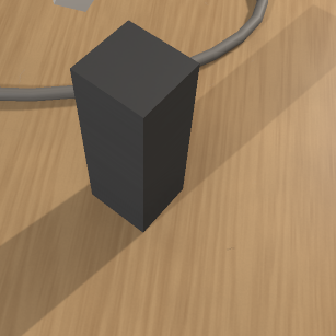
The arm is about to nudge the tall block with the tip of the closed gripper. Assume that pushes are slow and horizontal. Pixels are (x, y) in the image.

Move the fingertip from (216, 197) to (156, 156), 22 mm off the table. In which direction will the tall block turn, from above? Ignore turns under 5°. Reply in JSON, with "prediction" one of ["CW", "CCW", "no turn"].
{"prediction": "CCW"}
